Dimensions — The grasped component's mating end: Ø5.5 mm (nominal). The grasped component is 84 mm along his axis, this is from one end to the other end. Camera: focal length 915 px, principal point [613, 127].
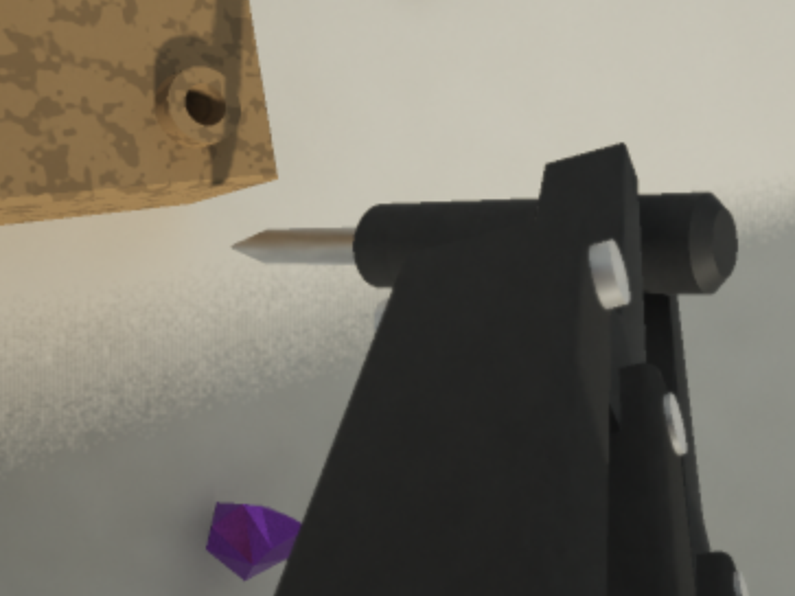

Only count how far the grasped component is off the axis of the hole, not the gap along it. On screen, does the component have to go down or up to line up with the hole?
Up

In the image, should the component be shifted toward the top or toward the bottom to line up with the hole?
Toward the top

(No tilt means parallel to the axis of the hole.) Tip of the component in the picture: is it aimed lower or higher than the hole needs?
higher

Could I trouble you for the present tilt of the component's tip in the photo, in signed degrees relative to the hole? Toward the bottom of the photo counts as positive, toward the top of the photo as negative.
-9°

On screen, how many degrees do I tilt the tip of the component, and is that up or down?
9°, down

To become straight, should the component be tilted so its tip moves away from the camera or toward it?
It should be tilted so its tip moves away from the camera.

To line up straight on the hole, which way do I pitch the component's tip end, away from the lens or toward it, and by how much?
Away from the lens, 4°

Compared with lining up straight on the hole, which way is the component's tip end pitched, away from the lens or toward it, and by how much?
Toward the lens, 4°
